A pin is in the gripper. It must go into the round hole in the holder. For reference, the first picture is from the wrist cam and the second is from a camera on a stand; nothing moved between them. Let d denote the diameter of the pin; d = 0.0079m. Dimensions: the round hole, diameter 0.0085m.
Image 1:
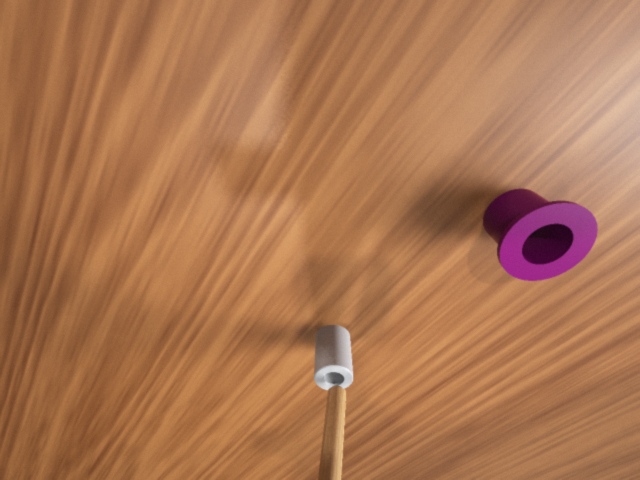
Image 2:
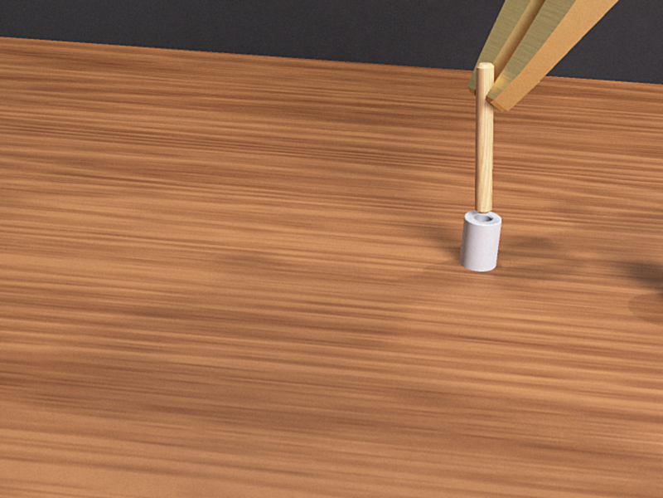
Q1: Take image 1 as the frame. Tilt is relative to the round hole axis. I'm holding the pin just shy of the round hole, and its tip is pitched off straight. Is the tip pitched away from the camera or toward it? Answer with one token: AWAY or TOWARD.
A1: TOWARD

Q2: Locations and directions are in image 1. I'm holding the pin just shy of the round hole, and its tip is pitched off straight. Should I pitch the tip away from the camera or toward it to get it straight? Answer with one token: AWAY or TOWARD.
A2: AWAY

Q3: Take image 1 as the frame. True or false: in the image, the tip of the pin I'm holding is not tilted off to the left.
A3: True

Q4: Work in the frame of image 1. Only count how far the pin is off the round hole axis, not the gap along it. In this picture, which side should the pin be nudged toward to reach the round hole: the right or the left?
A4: It should be nudged toward the left.

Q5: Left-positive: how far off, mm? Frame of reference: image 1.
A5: -1.6 mm
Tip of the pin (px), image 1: (337, 388)
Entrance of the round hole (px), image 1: (333, 379)
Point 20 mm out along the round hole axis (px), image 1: (334, 425)
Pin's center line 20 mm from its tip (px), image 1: (333, 438)
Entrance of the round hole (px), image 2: (482, 217)
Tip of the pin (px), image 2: (483, 211)
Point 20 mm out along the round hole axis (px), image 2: (487, 177)
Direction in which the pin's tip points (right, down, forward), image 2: [0.04, 0.93, 0.36]
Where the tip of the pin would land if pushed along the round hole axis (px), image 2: (482, 219)
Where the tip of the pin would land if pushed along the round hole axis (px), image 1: (337, 381)

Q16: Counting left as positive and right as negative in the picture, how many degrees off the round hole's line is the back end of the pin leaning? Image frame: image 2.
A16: 6°

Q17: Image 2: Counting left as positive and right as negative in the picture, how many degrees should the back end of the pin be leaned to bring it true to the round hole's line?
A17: -6°

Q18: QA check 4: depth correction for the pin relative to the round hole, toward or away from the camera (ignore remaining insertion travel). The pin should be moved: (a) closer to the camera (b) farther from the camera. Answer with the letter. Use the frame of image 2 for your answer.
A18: b

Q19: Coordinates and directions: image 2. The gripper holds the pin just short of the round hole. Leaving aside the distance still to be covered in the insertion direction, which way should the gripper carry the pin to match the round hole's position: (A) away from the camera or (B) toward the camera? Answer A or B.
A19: A
